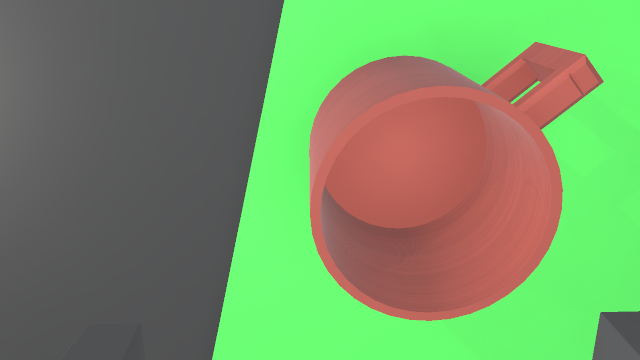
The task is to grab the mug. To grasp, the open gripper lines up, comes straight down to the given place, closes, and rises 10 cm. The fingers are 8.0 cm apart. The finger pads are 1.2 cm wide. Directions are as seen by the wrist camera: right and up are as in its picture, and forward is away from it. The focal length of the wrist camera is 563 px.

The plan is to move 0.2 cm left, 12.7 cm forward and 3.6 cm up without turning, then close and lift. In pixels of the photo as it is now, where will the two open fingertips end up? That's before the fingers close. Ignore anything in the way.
(237, 165) and (435, 161)

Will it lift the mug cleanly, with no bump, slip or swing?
Yes.
